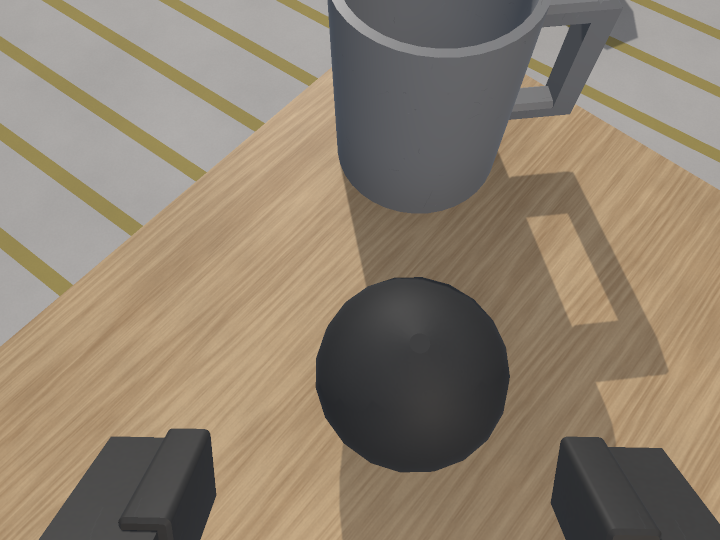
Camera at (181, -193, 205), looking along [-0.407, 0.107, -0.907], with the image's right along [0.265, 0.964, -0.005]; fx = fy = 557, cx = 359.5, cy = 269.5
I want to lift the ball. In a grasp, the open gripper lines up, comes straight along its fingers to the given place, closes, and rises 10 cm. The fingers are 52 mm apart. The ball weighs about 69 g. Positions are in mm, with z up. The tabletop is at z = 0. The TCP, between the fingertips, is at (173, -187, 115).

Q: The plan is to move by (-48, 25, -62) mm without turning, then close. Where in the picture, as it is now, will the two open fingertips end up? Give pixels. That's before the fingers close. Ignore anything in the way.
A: (323, 297) and (500, 300)

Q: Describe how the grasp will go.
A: It slips out of the fingers as they lift.
